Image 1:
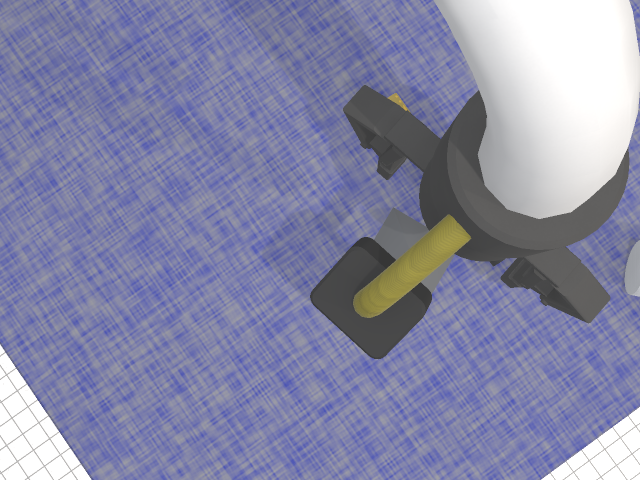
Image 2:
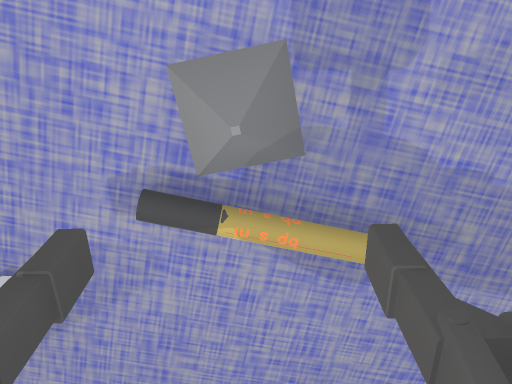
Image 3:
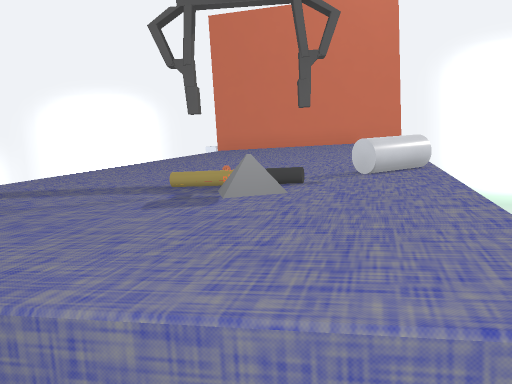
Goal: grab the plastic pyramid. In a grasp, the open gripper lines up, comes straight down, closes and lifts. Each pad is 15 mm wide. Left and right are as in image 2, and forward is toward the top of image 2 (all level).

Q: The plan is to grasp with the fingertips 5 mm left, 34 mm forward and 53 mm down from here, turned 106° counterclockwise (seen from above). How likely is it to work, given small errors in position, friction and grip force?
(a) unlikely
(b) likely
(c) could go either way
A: c
